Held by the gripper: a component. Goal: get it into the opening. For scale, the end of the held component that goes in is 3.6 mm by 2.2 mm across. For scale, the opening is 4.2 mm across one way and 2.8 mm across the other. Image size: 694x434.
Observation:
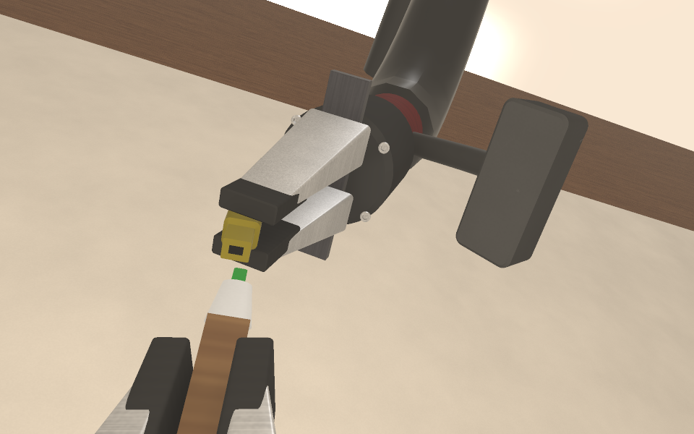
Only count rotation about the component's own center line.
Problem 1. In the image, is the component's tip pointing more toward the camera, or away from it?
away

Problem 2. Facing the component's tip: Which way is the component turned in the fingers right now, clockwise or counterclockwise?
counterclockwise
